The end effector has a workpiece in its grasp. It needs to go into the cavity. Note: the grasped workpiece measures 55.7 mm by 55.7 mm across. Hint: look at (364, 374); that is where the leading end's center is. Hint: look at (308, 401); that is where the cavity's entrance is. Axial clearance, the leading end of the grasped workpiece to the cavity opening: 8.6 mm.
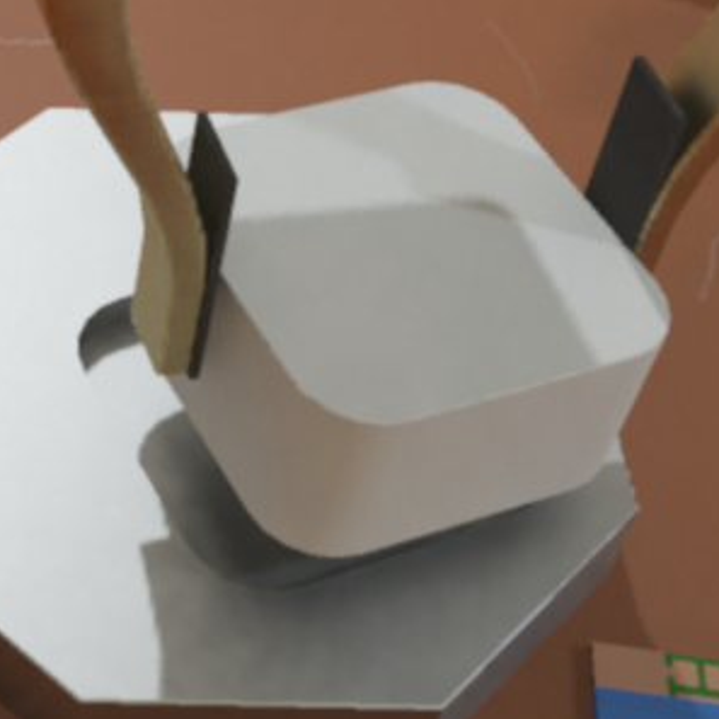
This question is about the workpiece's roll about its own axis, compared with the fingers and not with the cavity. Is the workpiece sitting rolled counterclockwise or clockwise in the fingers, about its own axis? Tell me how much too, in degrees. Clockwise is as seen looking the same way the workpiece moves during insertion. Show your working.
Across its leading end, its midline runs from (191, 421) to (526, 330)
Square in the fingers, that would run from (178, 398) to (541, 352)
So it's rolled about 9° counterclockwise
Final answer: Counterclockwise, 9°

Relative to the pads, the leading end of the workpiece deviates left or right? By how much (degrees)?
Left, 3°

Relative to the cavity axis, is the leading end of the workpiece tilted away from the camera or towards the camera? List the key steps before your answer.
If it were straight, the workpiece would be seen about 43° from end-on
It's seen about 45° from end-on
Its upper end leans 45 - 43 = 2° away from the camera, so its leading end points towards the camera
Final answer: Towards

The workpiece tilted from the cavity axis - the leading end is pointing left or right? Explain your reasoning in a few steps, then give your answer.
Leading end at (364, 374)
20 mm back along its center line: (397, 276)
If it were straight, that would be at (391, 277)
The difference has a component of 5.3 px right
At about 7.53 px/mm, that's 5.3 / 7.53 = 0.7 mm
Its upper end leans asin(0.7 / 20) = 2° that way, so its leading end points left
Final answer: Left
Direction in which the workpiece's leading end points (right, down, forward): [-0.09, 0.69, 0.72]
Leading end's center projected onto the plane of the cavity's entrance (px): (352, 413)
